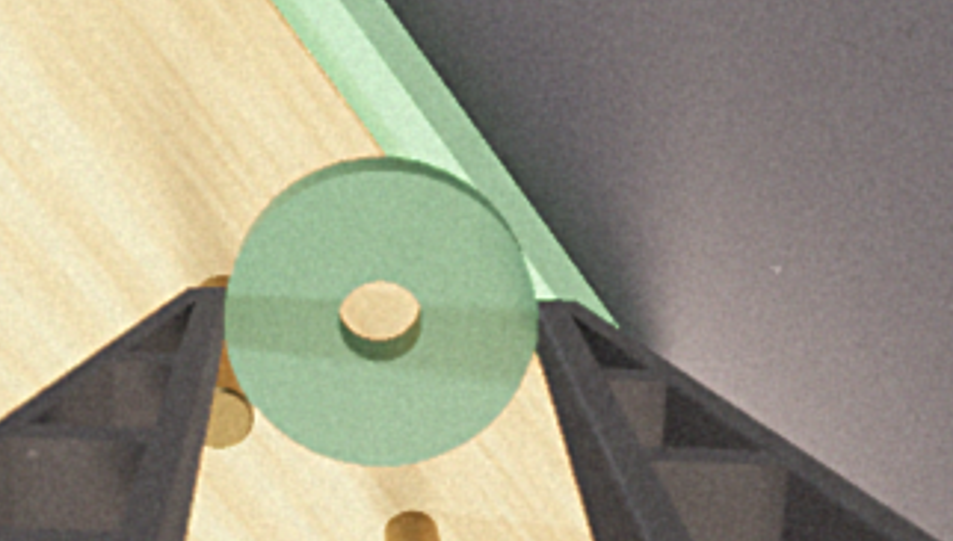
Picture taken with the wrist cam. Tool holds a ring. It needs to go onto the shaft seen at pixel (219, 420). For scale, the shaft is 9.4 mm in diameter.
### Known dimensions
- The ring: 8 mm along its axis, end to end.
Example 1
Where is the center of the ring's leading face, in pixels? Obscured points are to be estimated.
(378,300)
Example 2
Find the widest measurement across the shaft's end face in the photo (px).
62
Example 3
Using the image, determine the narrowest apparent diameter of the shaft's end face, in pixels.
54
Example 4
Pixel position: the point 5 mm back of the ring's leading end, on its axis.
(379,314)
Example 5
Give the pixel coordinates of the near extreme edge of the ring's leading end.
(371,155)
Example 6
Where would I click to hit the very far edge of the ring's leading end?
(386,440)
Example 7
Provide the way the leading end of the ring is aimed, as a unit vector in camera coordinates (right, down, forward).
[0.04, -0.23, 0.97]
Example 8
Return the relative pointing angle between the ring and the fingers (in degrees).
0
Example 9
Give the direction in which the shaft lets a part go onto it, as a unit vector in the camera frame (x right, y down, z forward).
[-0.02, -0.33, 0.94]
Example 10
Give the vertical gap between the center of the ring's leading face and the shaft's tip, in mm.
9.5
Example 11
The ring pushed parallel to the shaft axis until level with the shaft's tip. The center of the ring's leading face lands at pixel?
(372,270)
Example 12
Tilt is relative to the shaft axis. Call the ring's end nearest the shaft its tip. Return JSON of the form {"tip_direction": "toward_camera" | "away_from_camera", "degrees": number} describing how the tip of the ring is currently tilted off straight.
{"tip_direction": "away_from_camera", "degrees": 6}
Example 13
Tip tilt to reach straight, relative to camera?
6° toward the camera.
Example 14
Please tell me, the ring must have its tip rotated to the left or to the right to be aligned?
To the left.
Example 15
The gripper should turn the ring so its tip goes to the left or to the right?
So the tip goes to the left.
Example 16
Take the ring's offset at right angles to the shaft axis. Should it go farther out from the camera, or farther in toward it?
Farther out from the camera, 20.1 mm.
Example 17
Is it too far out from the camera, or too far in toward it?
Too far in toward the camera, 20.1 mm.
